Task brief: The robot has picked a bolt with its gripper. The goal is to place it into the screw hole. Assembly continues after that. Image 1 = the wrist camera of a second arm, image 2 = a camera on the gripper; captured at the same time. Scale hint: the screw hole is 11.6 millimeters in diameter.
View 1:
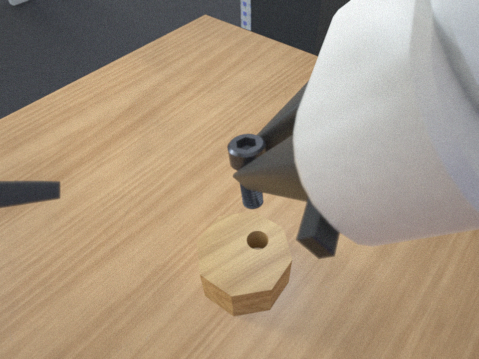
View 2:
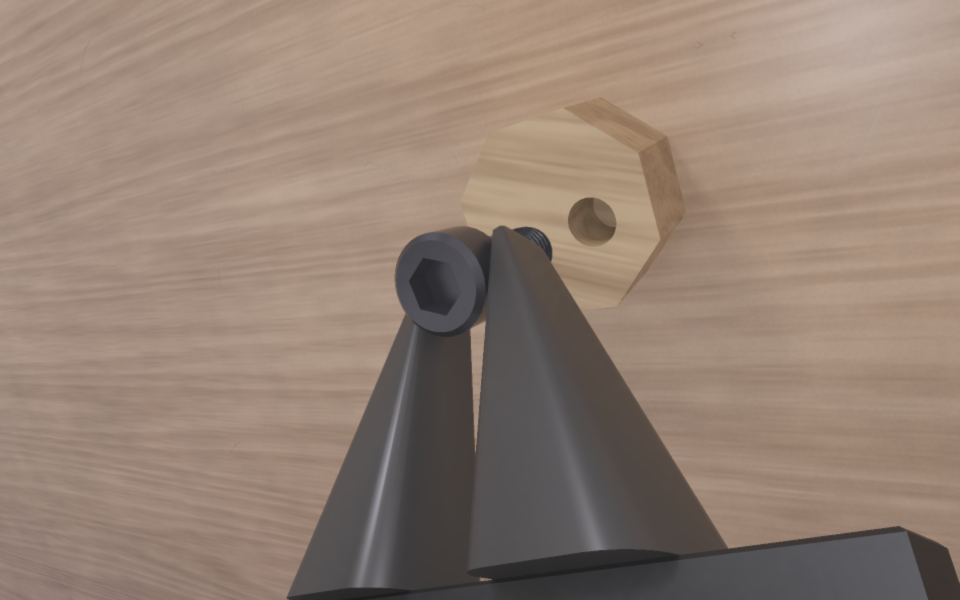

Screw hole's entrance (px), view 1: (257, 240)
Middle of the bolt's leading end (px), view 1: (253, 202)
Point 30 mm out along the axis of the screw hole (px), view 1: (257, 205)
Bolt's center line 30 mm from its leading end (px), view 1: (246, 150)
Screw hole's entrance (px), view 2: (591, 222)
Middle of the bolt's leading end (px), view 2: (529, 251)
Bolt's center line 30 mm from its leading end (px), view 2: (447, 282)
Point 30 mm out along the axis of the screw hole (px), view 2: (537, 261)
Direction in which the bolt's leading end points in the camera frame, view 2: [0.47, -0.21, 0.86]
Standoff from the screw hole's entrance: 31 mm
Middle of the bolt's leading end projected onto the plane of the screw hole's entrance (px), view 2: (586, 212)
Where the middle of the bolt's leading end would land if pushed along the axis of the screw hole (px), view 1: (253, 238)
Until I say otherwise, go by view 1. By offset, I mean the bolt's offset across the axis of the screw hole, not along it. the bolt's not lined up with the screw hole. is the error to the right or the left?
to the left
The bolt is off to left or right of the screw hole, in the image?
Left
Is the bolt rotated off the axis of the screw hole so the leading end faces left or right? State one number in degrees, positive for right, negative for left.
5
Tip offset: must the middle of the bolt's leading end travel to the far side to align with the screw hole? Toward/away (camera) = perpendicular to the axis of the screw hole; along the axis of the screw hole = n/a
No
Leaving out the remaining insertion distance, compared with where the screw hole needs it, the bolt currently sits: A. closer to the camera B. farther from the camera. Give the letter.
B
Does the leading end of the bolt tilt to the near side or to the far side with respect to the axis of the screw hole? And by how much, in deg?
Near side, 7 degrees
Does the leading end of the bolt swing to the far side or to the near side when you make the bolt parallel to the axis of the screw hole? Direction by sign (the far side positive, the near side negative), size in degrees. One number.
7
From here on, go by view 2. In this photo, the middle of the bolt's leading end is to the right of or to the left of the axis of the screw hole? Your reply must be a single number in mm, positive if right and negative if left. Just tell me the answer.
-1
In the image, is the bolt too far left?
Yes
